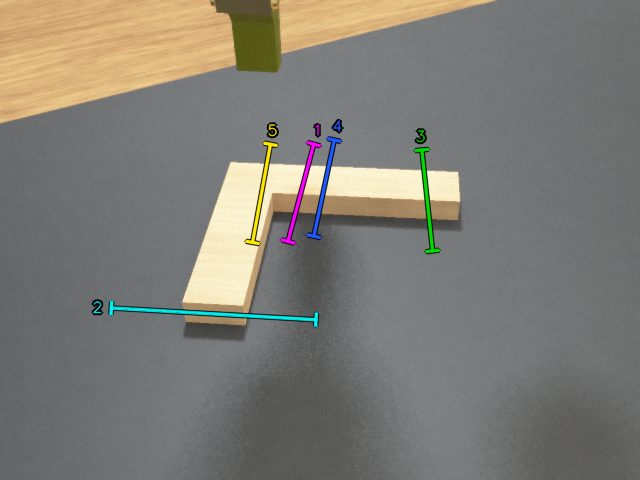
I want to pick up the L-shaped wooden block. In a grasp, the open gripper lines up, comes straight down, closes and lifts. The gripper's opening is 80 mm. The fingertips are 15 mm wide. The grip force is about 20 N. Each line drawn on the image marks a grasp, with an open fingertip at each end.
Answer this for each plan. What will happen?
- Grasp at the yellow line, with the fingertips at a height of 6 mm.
A finger hits the L-shaped wooden block on the way in.
